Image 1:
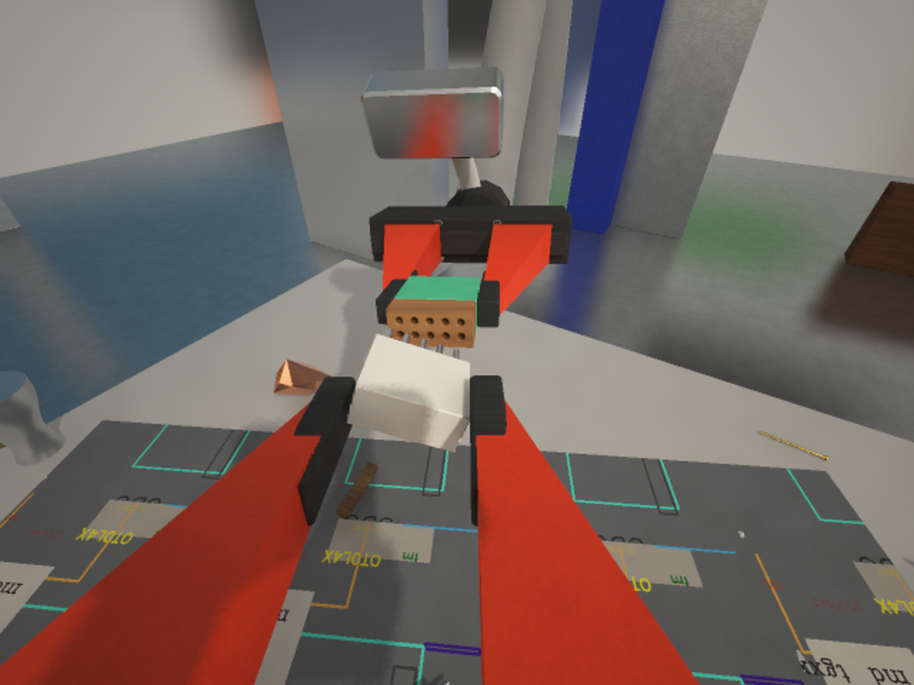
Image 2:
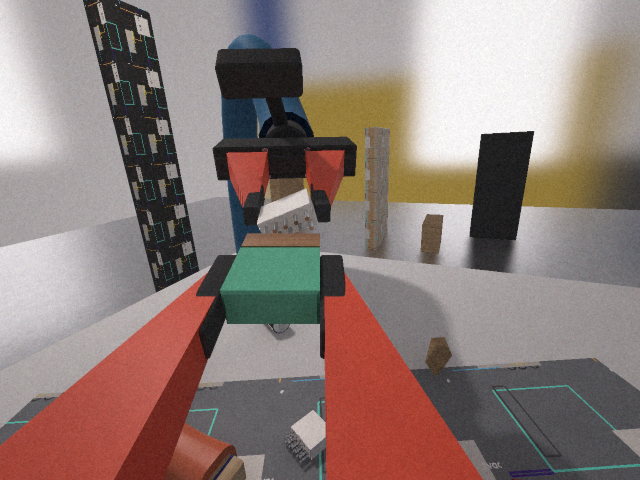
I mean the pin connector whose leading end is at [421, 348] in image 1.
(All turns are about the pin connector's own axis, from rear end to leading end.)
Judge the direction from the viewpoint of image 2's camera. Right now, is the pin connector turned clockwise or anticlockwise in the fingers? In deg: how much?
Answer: anticlockwise, 21 deg
